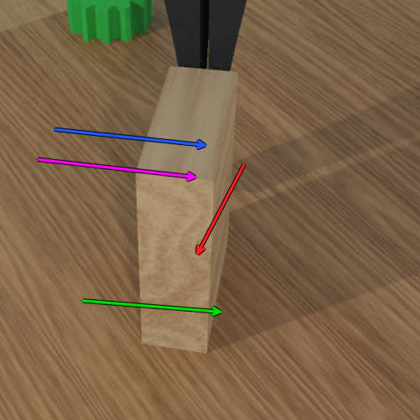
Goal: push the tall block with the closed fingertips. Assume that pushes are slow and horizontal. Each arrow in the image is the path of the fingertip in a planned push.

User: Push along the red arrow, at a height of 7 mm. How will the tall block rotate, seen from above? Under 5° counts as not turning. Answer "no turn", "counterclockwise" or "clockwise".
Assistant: no turn
